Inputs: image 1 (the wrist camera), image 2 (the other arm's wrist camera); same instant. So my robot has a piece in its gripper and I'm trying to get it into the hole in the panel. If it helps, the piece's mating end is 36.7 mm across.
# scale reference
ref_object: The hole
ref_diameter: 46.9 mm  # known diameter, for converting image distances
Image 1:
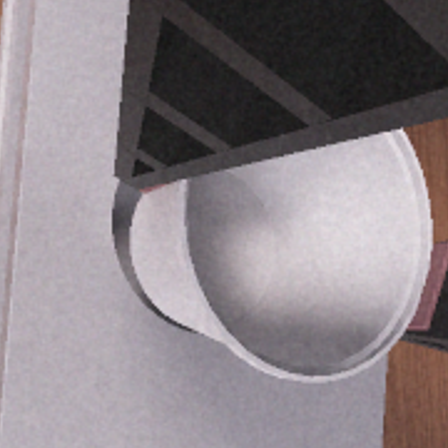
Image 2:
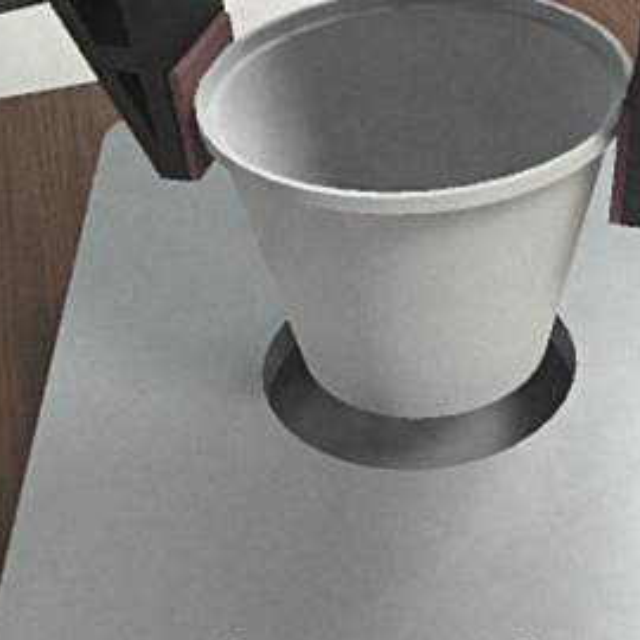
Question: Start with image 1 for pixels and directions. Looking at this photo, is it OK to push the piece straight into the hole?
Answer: Yes. It's lined up and straight, so guide it straight in.
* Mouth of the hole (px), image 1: [211, 229]
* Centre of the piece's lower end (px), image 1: [208, 246]
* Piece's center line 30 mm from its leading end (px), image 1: [288, 229]
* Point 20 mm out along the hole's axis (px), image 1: [261, 217]
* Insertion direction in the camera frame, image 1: [-0.54, 0.00, 0.84]
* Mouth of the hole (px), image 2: [417, 359]
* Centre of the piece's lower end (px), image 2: [423, 336]
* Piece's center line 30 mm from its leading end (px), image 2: [415, 150]
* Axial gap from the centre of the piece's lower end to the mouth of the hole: 1 mm
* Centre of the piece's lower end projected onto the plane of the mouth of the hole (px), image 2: [424, 342]
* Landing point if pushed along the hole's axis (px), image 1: [205, 246]
